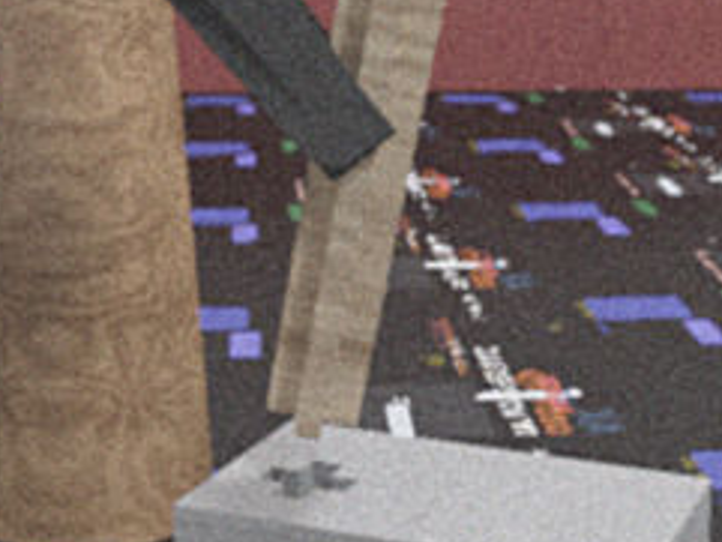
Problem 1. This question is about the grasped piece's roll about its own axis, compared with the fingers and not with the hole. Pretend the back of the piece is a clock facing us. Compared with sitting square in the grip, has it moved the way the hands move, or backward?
It has moved backward, 7°.
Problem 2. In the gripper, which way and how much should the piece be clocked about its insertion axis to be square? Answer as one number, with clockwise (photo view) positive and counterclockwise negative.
7°
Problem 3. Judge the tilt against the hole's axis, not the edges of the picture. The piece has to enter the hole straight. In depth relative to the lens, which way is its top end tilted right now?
Toward the lens
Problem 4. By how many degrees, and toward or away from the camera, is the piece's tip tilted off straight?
19 degrees, away from the camera.
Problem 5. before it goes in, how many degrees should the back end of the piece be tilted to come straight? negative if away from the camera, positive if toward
-19°
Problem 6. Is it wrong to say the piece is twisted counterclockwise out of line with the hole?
No
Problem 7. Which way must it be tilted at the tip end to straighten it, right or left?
right
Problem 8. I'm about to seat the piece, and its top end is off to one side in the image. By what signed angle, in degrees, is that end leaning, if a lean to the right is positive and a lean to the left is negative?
9°
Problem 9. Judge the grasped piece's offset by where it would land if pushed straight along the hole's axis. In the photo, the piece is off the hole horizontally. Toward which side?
The right side
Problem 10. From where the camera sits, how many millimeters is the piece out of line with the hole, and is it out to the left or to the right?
0.7 mm, to the right
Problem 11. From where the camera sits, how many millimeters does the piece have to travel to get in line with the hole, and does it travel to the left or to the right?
0.7 mm, to the left
